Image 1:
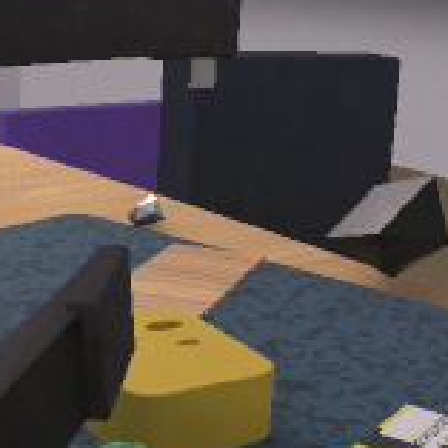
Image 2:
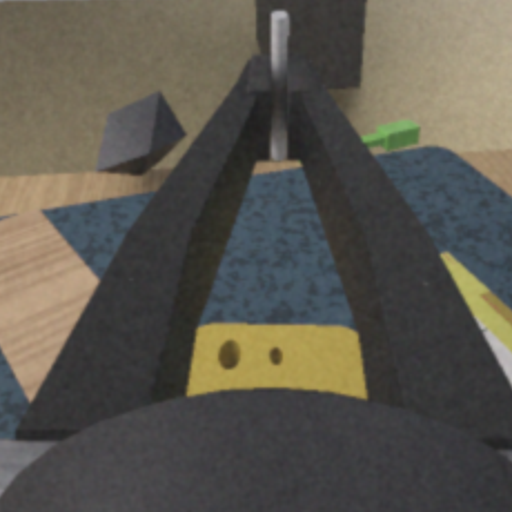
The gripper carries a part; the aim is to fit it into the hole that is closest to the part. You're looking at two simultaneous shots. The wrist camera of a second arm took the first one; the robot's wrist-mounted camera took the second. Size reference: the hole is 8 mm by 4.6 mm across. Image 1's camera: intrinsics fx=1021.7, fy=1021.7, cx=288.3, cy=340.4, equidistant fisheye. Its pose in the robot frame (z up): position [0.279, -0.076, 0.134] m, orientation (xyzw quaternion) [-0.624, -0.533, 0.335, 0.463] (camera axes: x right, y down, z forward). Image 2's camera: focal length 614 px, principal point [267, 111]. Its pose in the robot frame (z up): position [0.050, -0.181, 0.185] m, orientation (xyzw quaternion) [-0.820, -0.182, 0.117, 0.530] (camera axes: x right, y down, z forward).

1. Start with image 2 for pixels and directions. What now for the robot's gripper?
It's lined up and straight, so push it straight in.
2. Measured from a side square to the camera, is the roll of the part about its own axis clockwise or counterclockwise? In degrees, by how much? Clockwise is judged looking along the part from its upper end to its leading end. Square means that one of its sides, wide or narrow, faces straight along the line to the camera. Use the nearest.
Can't tell exactly from this view: probably between 9 degrees clockwise and 22 degrees counterclockwise. I'd look again from closer, or from another side.
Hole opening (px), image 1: [189, 342]
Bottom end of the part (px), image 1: [202, 88]
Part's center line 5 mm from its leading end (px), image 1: [203, 71]
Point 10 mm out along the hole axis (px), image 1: [190, 311]
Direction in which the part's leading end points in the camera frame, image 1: [-0.07, 0.94, 0.35]
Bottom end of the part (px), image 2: [278, 154]
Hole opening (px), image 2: [276, 355]
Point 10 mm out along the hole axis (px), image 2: [276, 333]
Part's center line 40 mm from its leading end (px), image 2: [279, 21]
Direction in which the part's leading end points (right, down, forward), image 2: [0.00, 0.91, 0.41]
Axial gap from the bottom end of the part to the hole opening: 78 mm
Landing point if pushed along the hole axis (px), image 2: [276, 355]
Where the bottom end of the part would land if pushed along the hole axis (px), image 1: [189, 342]
